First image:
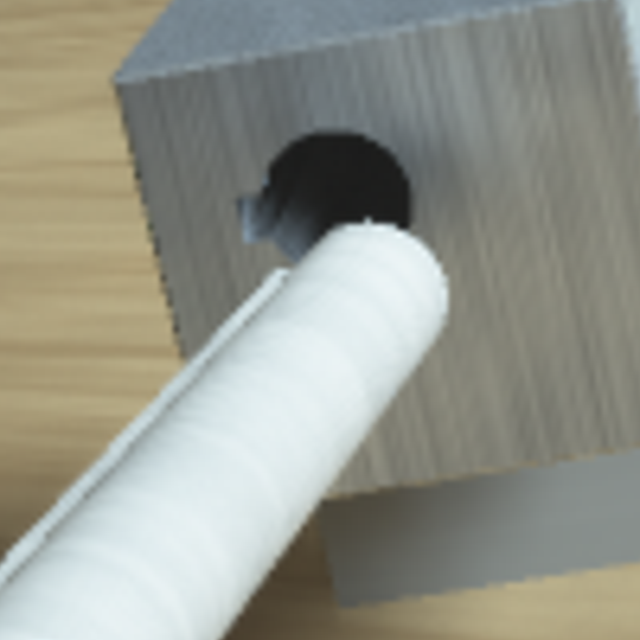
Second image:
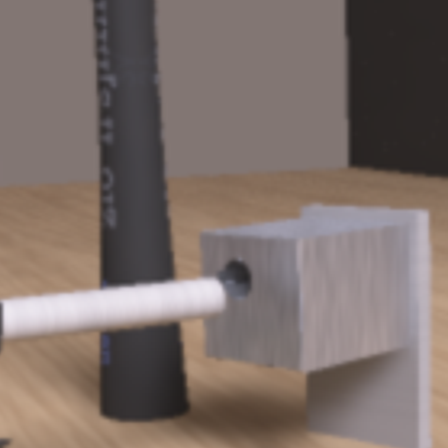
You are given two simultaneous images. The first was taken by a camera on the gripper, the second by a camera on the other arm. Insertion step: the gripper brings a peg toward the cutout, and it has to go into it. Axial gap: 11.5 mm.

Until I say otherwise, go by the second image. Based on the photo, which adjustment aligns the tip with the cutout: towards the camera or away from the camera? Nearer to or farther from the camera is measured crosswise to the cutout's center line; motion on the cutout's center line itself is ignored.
Away
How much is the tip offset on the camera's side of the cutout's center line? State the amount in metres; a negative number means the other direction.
0.0025
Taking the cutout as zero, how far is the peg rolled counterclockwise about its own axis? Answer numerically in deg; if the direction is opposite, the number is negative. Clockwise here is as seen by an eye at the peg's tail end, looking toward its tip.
-10
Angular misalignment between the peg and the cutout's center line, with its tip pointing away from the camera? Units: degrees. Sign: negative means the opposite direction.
-10
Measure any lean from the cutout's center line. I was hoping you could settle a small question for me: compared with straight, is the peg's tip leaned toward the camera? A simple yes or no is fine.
Yes
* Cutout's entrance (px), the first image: (336, 204)
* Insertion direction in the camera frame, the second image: [0.69, -0.17, 0.70]
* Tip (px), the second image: (213, 297)
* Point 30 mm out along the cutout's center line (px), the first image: (275, 369)
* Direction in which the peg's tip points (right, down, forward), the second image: [0.81, -0.12, 0.57]
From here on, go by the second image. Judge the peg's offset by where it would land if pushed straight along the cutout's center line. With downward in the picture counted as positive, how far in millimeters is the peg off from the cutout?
+3.4 mm
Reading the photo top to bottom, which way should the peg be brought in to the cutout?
Toward the top
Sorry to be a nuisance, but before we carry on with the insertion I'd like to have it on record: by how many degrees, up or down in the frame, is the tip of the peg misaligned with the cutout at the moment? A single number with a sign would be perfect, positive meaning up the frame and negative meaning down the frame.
-3°
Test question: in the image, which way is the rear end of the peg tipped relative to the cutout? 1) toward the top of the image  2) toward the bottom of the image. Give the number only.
1
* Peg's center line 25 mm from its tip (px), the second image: (123, 308)
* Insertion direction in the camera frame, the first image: [0.00, -0.20, 0.98]
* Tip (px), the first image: (374, 294)
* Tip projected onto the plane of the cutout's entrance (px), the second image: (246, 291)
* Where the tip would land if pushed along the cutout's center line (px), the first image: (391, 236)
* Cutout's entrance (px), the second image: (237, 279)
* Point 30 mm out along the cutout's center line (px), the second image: (146, 295)
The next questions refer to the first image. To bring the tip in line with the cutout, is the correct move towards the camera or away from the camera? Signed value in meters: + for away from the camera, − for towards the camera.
-0.0009
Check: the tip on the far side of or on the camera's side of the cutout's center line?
Far side
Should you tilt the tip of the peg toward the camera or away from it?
away
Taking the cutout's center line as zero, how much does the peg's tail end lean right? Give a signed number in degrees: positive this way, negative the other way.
-10
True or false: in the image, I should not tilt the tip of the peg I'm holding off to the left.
False
